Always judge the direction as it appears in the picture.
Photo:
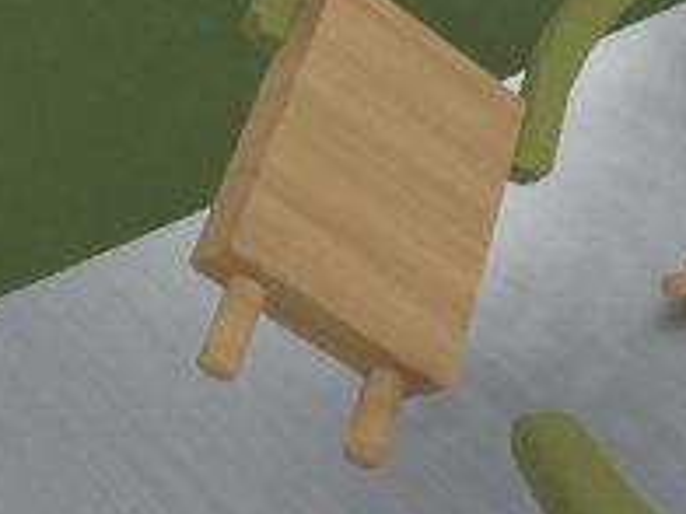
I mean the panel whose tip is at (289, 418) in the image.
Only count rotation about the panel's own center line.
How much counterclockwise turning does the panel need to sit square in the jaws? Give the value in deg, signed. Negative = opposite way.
11
